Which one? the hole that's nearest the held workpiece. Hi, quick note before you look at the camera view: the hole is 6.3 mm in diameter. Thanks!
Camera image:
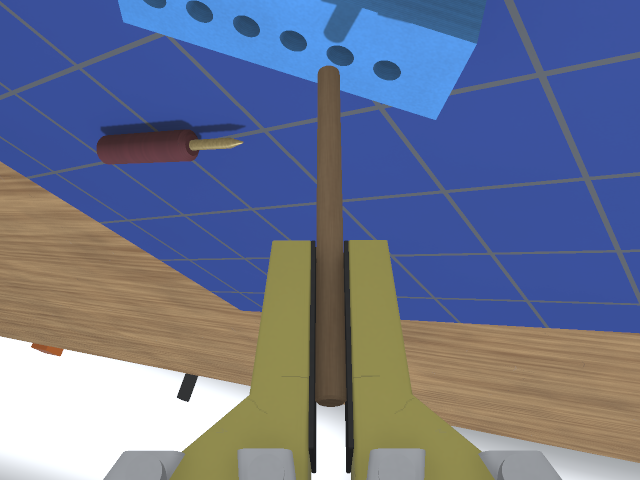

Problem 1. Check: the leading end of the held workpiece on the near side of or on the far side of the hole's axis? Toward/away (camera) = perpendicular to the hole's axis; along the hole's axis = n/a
near side
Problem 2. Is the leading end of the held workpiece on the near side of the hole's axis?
yes
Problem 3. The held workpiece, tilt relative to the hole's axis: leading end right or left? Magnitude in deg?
left, 13 degrees
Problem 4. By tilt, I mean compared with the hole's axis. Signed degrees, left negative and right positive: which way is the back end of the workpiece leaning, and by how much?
+13°
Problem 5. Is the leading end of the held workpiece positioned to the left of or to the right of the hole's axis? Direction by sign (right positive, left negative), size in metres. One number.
-0.001
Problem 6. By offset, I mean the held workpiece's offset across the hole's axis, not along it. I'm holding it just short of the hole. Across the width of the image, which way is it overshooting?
To the left.
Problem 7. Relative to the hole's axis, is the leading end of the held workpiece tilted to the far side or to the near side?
far side
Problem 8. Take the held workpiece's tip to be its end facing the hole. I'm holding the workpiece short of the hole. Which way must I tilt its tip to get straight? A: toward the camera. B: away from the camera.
A
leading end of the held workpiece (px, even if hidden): [328, 72]
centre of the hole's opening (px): [340, 55]
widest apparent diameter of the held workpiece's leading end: 18 px
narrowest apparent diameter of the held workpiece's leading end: 14 px
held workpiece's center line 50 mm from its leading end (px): [330, 281]
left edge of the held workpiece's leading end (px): [320, 71]
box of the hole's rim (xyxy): [326, 45, 353, 66]
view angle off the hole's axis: 50 degrees
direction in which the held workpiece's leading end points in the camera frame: [0.00, -0.84, 0.54]
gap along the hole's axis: 0.008 m
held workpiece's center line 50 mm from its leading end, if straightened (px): [253, 288]
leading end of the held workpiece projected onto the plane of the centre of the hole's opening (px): [338, 43]
